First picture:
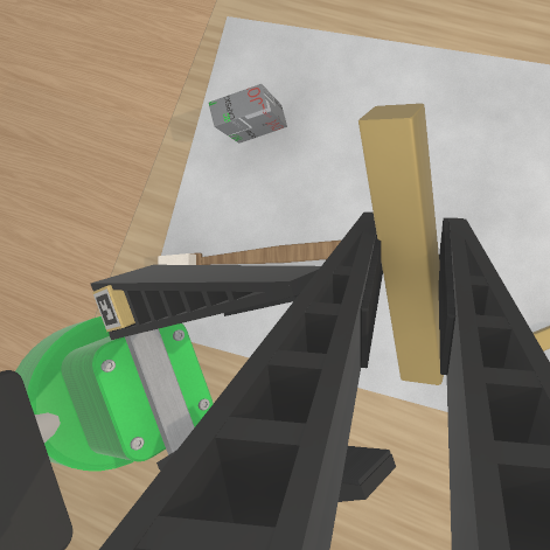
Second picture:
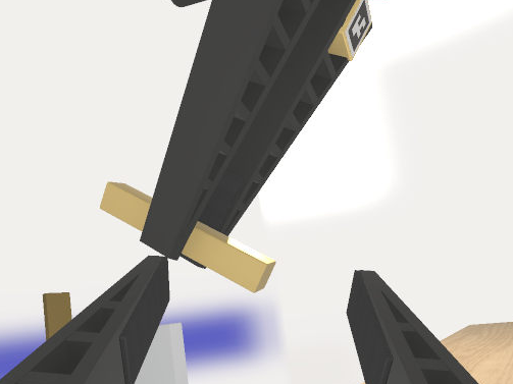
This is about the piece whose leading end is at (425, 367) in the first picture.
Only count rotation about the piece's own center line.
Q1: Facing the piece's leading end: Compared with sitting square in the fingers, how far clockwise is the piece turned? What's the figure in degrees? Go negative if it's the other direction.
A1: -13
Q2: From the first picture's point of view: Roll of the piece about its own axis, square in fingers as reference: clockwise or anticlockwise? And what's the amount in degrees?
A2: clockwise, 13°
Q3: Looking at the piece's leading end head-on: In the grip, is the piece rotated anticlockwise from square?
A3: yes
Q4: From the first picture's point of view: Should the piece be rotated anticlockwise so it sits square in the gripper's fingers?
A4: yes
